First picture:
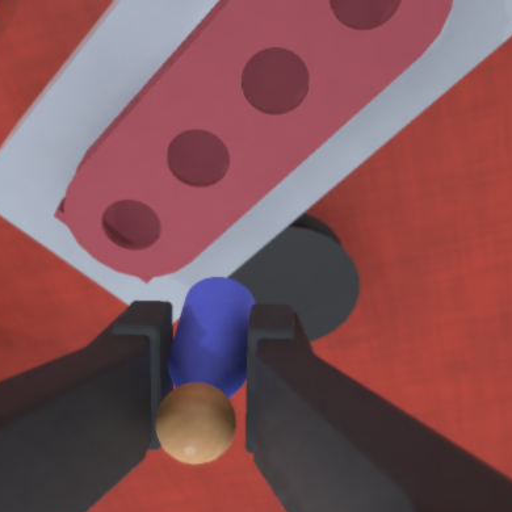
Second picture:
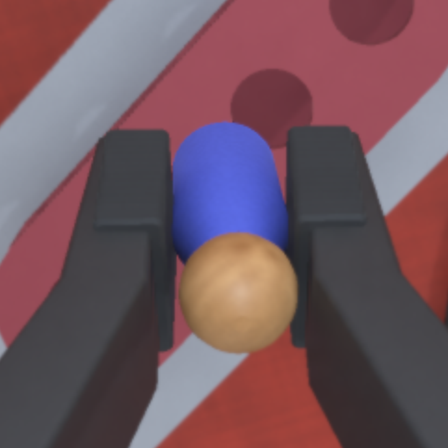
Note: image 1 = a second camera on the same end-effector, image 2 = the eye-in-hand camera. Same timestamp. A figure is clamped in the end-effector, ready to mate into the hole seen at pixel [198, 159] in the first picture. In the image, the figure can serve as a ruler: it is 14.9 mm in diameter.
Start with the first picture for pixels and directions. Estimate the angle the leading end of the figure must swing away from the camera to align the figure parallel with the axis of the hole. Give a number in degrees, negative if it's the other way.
-5

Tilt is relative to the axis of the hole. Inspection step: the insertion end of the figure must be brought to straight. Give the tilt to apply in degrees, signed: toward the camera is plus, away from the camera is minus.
5°

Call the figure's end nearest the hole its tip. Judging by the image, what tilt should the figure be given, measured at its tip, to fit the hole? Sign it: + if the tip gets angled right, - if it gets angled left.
-3°

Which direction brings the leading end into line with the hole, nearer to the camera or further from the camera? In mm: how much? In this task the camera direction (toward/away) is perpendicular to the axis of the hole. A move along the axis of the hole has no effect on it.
4 mm nearer

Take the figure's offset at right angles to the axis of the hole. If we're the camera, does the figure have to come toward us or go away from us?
toward us
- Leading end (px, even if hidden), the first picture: (220, 306)
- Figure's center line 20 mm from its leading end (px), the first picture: (208, 365)
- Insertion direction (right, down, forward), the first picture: [0.03, -0.63, 0.78]
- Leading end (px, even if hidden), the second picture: (223, 168)
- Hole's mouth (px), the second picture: (271, 109)
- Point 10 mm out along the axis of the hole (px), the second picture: (274, 122)
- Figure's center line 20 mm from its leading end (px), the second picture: (231, 230)
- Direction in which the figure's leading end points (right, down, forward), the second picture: [-0.06, -0.33, 0.94]
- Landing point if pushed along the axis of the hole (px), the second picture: (223, 84)
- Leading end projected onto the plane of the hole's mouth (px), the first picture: (234, 178)

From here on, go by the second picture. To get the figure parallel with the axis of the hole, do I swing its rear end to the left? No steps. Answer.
Yes

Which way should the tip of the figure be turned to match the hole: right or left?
Right
